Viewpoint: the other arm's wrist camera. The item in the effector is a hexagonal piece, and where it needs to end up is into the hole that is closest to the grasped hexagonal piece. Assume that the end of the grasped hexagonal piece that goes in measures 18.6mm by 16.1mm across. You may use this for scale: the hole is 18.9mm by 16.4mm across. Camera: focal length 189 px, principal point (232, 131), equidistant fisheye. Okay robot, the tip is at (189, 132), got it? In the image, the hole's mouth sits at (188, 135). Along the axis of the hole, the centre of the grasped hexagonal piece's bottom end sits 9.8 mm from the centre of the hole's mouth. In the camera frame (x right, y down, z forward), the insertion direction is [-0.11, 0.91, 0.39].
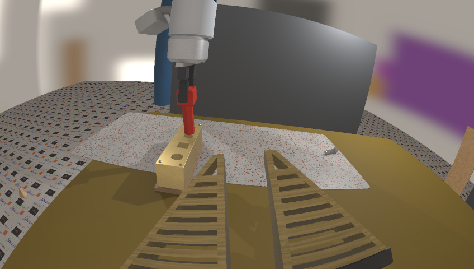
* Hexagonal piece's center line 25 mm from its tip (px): (188, 119)
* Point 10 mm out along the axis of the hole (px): (188, 130)
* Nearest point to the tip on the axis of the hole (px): (188, 130)
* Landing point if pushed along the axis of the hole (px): (189, 137)
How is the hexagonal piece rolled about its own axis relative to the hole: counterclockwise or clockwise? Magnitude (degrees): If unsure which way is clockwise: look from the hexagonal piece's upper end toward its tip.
Unclear from this view: somewhere between 21 degrees clockwise and 23 degrees counterclockwise. I'd look again from closer, or from another side.
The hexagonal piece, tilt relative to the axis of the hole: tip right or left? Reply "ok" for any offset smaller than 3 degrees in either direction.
Right
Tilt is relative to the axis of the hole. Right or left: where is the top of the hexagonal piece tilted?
left
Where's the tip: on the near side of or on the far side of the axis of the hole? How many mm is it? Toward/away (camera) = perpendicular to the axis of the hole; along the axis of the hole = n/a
Unclear from this view: somewhere between 12.0 mm to the near side and 6.0 mm to the far side. A closer look or another angle would help.
